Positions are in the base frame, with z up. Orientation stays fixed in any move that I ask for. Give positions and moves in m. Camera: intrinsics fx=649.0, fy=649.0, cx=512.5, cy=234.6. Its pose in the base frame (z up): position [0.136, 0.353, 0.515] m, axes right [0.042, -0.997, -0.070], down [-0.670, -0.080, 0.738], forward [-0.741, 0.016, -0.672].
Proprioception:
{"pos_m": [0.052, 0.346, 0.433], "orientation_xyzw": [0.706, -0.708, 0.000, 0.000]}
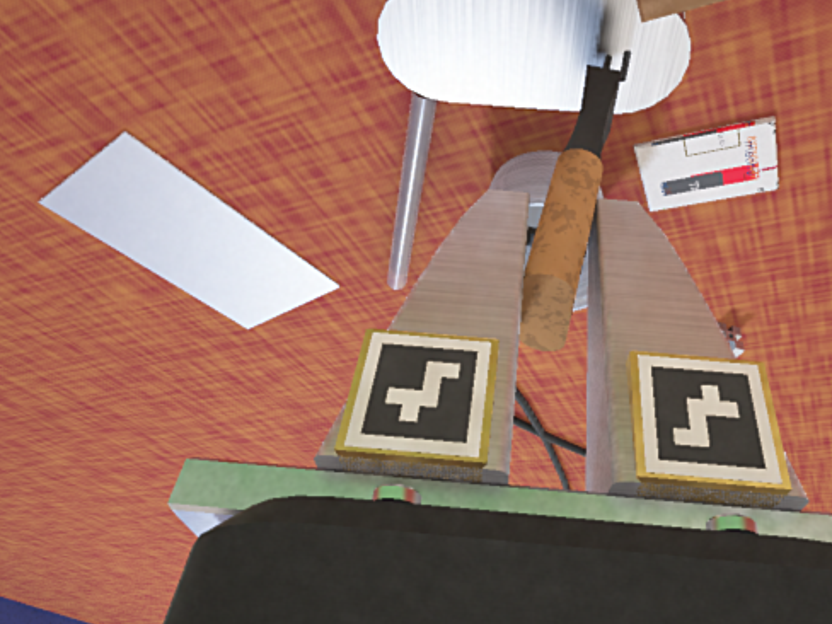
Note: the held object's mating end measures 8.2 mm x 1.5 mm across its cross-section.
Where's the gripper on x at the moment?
0.052 m
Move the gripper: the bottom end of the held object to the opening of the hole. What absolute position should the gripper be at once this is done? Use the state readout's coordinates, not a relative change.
[0.053, 0.342, 0.433]
